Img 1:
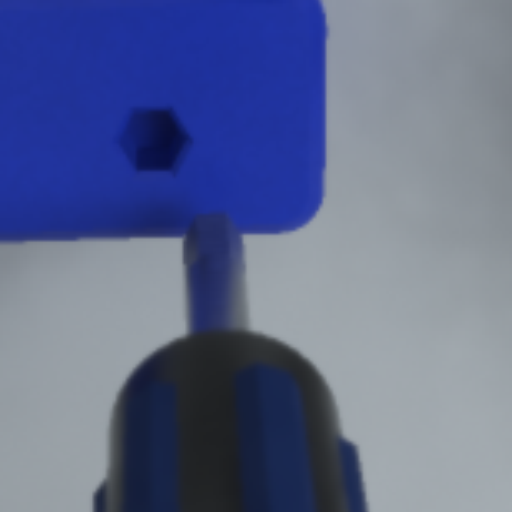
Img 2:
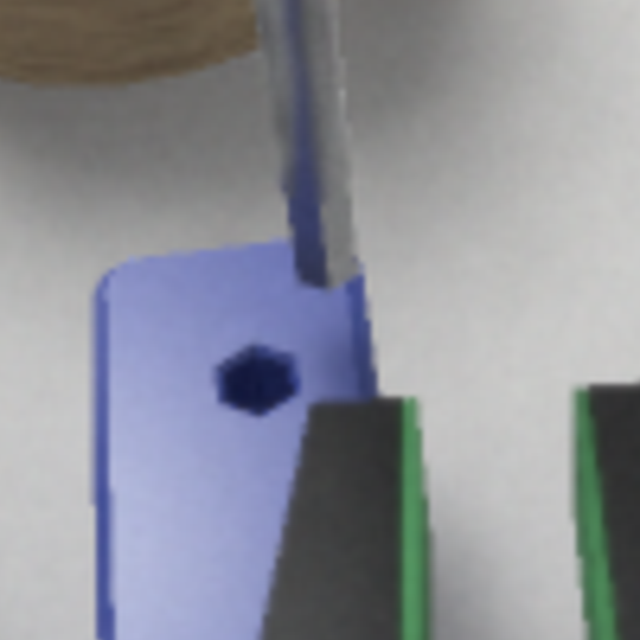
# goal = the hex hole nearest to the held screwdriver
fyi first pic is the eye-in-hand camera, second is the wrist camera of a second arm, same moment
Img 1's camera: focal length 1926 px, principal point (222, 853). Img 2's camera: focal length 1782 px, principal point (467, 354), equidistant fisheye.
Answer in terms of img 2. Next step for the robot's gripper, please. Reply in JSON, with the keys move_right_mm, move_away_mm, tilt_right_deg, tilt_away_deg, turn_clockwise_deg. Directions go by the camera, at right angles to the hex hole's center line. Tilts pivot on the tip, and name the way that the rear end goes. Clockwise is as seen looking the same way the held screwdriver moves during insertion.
{"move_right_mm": -6.6, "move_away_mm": -4.9, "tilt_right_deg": 0, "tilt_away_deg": 0, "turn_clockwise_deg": 2}
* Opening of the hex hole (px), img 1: (151, 143)
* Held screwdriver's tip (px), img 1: (212, 237)
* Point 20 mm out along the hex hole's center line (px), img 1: (151, 231)
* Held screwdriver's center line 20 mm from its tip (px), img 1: (218, 334)
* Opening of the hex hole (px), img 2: (257, 379)
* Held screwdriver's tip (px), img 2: (326, 268)
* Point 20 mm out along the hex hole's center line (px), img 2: (225, 201)
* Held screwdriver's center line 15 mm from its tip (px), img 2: (309, 127)
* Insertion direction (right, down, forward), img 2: [0.02, 0.63, 0.78]
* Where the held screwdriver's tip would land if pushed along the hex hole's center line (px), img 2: (332, 319)
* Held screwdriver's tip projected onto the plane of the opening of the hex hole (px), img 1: (211, 211)
